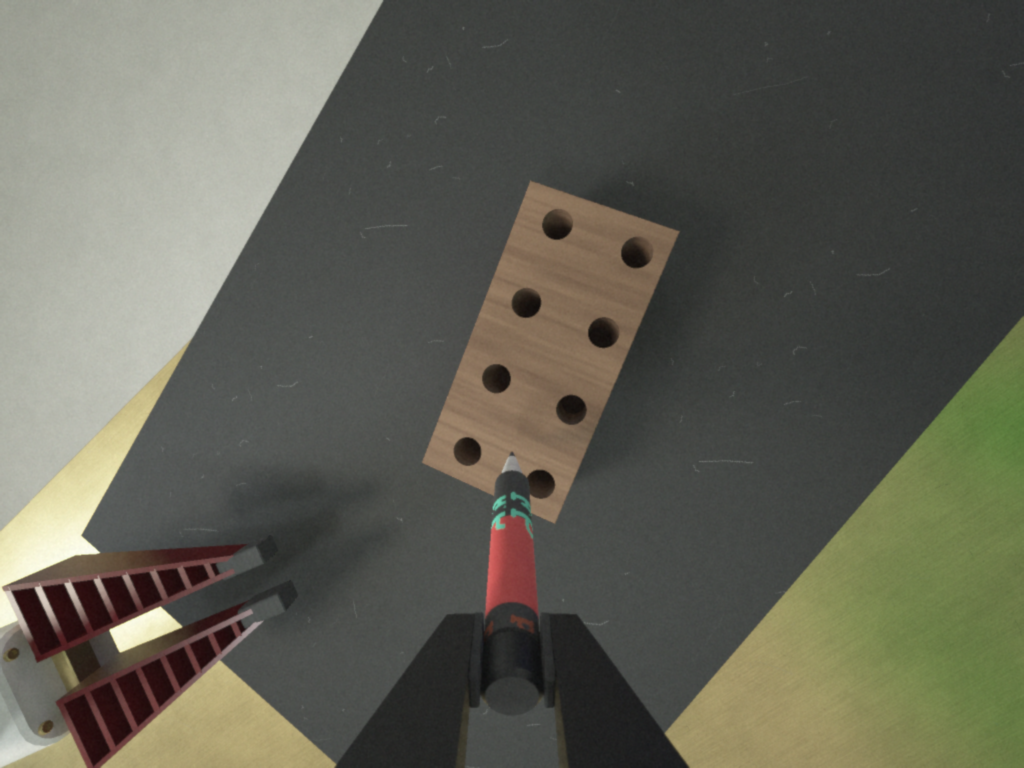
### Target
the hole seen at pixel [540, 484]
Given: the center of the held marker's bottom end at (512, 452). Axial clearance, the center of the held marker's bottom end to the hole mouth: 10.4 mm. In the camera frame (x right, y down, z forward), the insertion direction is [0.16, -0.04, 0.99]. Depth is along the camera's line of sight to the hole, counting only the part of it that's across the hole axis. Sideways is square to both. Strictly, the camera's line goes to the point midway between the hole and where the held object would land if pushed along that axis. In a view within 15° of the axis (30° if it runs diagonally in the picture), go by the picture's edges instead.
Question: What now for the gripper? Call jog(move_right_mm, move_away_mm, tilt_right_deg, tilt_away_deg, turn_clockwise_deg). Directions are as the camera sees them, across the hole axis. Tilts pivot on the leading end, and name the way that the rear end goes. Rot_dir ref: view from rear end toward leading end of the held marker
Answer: jog(15.8, 8.3, -16, -10, 0)
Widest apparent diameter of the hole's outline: 30 px
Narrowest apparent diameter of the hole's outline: 29 px
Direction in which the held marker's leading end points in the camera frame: [0.00, -0.31, 0.95]
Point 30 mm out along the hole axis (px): (531, 508)
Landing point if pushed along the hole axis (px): (516, 447)
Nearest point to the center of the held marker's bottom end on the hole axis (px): (537, 491)
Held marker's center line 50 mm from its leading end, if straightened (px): (481, 489)
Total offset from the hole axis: 17.9 mm
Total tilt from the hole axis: 19°
